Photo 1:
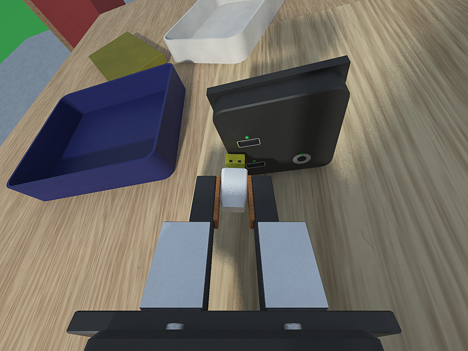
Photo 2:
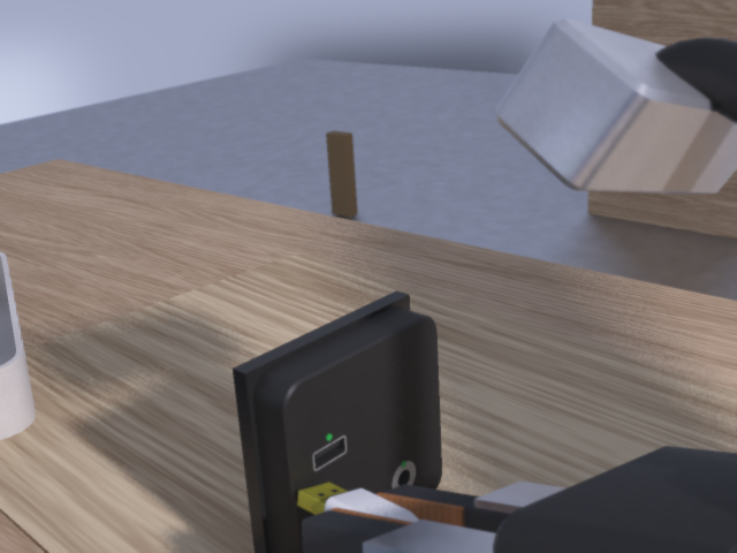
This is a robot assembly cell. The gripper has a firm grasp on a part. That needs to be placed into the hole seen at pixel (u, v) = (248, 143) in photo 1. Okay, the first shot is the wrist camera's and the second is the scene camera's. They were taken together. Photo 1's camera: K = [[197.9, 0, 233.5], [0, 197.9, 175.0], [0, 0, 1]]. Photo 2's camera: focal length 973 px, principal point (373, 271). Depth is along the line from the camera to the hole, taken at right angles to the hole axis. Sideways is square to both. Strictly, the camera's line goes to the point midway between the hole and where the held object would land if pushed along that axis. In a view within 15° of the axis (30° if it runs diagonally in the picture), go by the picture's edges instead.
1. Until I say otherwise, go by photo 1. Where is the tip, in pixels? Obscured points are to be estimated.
(235, 155)
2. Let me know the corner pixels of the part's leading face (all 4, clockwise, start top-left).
(225, 153), (245, 154), (244, 158), (226, 157)
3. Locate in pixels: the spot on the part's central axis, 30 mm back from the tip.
(233, 199)
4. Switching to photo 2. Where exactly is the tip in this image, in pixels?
(313, 493)
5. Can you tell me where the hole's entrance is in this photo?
(330, 453)
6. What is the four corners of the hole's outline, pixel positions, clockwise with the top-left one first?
(313, 454), (344, 436), (345, 451), (315, 470)
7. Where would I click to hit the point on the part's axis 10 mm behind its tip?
(337, 505)
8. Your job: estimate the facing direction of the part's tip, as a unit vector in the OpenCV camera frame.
[-0.72, -0.19, 0.67]
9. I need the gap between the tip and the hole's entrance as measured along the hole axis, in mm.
3 mm
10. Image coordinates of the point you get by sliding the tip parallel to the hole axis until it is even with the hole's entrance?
(306, 490)
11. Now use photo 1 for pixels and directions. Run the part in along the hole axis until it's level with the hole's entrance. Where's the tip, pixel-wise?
(235, 152)
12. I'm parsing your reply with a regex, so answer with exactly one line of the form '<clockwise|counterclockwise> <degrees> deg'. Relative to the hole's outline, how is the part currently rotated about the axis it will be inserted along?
clockwise 15 deg
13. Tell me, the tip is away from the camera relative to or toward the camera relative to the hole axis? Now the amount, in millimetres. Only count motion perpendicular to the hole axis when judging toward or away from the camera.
away, 9 mm
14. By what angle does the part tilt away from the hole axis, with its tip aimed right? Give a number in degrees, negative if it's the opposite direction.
1
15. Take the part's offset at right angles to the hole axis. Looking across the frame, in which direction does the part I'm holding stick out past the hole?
To the left.
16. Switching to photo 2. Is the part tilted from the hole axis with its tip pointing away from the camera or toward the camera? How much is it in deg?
away, 2 degrees
